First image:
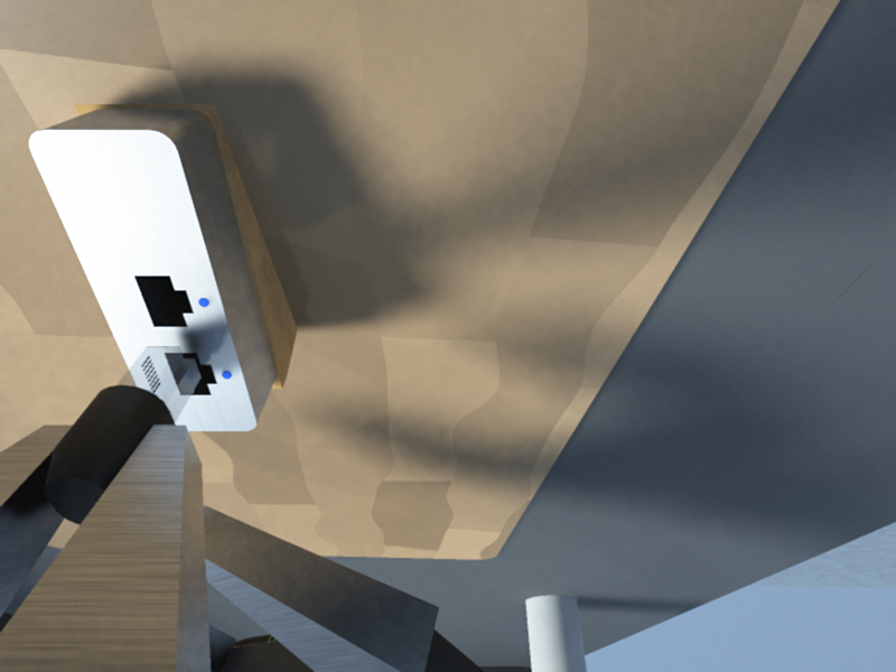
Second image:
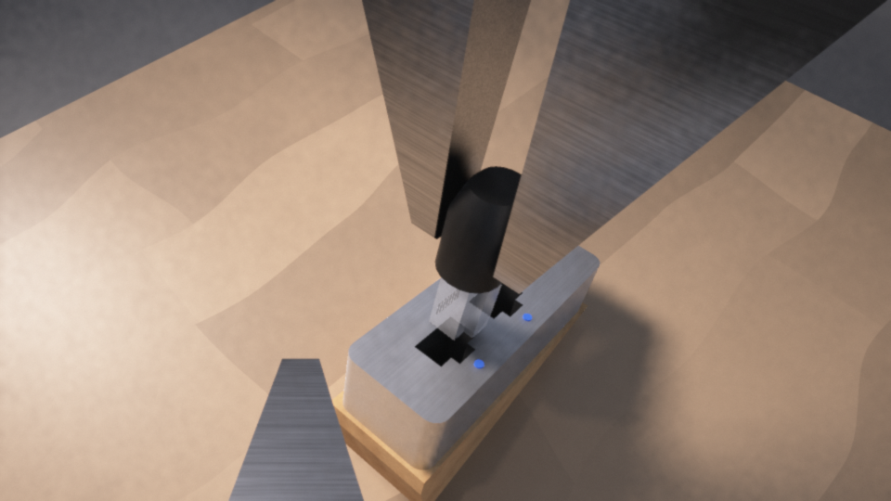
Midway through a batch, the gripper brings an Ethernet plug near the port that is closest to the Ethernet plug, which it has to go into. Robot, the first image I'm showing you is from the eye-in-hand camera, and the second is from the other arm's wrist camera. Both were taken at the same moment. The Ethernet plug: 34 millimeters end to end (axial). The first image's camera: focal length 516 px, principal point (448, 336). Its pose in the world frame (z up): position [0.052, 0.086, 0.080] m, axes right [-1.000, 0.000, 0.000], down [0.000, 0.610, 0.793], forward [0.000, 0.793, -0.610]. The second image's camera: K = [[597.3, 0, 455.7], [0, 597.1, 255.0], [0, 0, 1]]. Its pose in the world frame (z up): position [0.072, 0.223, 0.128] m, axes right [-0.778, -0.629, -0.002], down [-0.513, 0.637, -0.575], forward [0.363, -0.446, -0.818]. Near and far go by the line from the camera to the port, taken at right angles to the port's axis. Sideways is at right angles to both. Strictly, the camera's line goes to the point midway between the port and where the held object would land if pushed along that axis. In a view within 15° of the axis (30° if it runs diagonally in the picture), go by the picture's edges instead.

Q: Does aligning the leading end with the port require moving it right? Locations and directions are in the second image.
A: No

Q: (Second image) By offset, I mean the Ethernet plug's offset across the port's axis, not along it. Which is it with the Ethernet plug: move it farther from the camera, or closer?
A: Move it closer to the camera, 4.4 mm.

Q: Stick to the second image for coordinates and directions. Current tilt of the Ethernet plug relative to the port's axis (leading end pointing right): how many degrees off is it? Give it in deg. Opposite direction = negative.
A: -1
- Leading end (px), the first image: (171, 367)
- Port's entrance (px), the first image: (188, 374)
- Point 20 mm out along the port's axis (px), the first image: (144, 441)
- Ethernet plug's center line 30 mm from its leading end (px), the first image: (95, 482)
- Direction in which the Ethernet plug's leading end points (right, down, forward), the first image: [-0.03, -0.57, 0.82]
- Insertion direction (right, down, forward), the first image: [0.00, -0.57, 0.82]
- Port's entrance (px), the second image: (446, 340)
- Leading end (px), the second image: (458, 317)
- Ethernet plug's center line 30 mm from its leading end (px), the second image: (494, 204)
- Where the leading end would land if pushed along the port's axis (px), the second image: (455, 327)
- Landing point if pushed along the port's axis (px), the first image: (178, 358)
